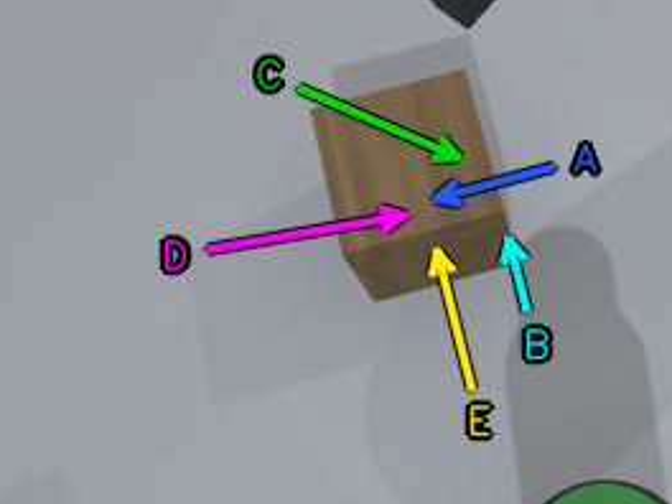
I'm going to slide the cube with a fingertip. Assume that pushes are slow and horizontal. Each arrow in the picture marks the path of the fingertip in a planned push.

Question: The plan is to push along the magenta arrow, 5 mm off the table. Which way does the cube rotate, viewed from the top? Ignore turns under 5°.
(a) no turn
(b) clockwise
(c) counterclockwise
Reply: a
